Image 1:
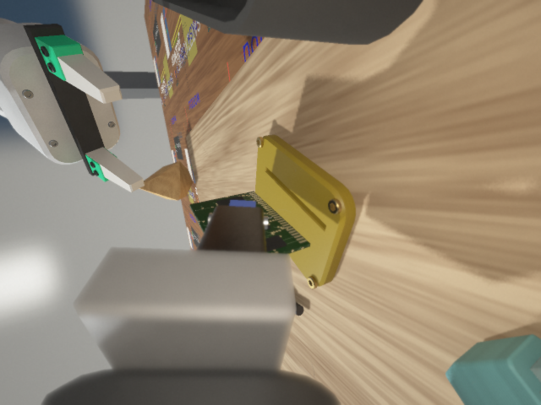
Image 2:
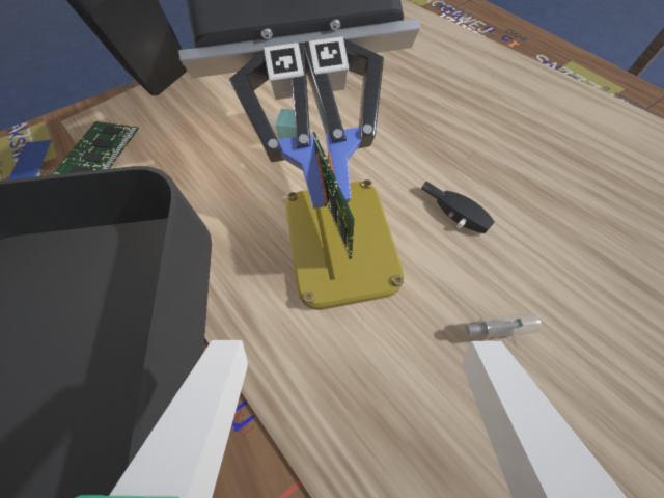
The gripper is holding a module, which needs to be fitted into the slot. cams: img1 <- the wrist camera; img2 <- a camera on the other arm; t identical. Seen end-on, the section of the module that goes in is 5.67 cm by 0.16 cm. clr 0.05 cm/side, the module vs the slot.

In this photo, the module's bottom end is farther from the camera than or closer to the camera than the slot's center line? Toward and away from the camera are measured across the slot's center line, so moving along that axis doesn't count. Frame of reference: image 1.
farther
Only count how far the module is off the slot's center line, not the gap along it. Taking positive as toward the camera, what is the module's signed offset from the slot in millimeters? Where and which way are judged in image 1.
-1 mm
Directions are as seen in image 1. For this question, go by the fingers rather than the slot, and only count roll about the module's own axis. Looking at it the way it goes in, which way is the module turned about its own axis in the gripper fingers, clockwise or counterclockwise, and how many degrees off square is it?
8° counterclockwise
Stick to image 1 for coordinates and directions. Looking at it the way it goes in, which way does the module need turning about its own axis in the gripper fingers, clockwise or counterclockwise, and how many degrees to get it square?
8° clockwise
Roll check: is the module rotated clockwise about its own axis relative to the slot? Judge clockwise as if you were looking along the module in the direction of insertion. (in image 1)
no
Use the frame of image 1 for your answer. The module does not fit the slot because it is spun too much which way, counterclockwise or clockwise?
counterclockwise
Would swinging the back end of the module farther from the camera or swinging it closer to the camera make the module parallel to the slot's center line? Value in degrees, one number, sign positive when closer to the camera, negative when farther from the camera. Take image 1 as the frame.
0
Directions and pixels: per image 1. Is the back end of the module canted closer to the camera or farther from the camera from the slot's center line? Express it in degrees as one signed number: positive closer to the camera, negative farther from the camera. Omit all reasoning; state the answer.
0
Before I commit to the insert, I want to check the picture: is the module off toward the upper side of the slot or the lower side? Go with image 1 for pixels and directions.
It's off toward the lower side in the picture.
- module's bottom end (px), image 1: (277, 214)
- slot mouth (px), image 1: (290, 194)
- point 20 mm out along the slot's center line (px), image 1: (255, 201)
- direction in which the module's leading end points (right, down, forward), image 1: [0.88, -0.21, 0.43]
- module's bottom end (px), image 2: (333, 217)
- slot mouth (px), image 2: (322, 235)
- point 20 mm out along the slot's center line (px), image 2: (320, 215)
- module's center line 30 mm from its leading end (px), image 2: (331, 182)
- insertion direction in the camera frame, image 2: [0.03, 0.48, 0.88]
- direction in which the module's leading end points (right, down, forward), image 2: [0.03, 0.48, 0.88]
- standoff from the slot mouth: 0.010 m
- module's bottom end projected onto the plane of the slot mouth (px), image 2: (333, 226)
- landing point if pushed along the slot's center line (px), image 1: (293, 210)
